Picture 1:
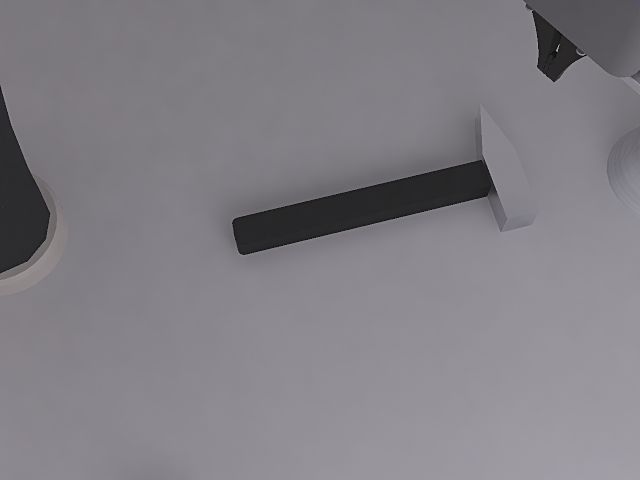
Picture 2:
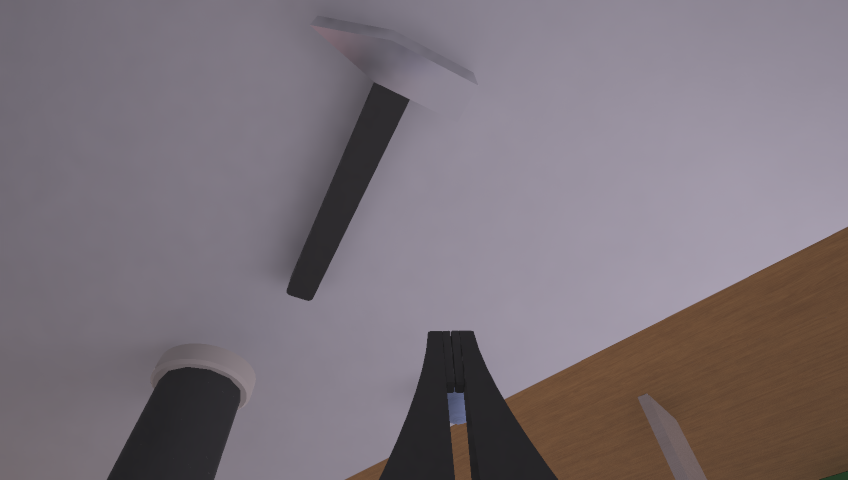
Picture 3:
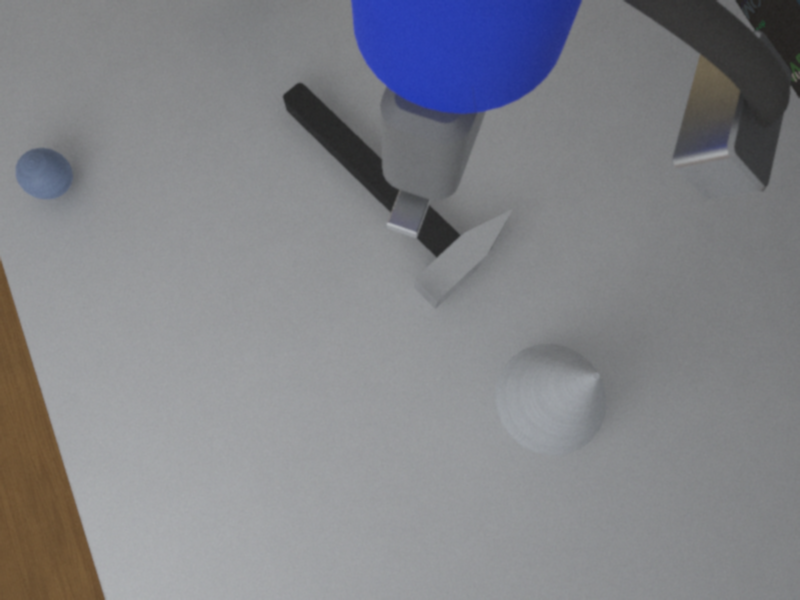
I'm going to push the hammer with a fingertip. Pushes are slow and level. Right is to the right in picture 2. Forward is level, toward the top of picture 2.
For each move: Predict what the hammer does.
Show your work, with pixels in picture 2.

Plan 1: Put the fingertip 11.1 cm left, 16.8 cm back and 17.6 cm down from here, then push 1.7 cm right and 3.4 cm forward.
Center of mass: (399, 87)
Path: (295, 304) to (308, 274)
Looking along the push, its line passes 0.2 cm left of the center of mass.
That leaves almost no lever to turn it.
Answer: It slides along with almost no turn.
